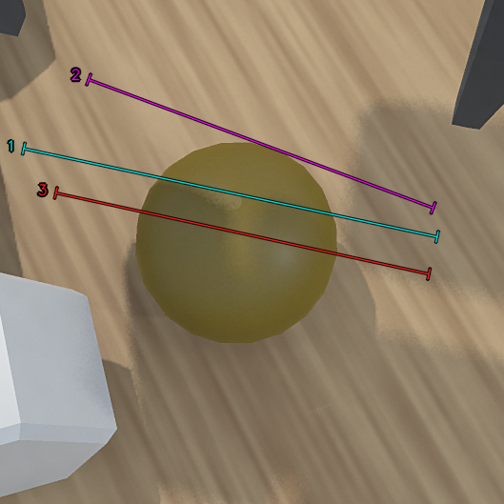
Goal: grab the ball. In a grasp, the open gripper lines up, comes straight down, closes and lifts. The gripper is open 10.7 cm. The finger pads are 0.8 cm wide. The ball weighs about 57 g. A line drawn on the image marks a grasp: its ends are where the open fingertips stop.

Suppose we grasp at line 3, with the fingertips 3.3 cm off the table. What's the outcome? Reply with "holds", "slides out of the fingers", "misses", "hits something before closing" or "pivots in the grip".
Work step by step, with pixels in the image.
Open fingertips: (55, 193) and (428, 274)
Way in: clear.
The fingers overlap it by 2.3 cm from their tips.
Width at the pads: 5.4 cm
Once gripped, the pads press on it about 10° from head-on.
Weight: about 57 g
Center of mass: (236, 242), 0.1 cm horizontally from the middle of where it's gripped
The pads can hold that.
Answer: holds
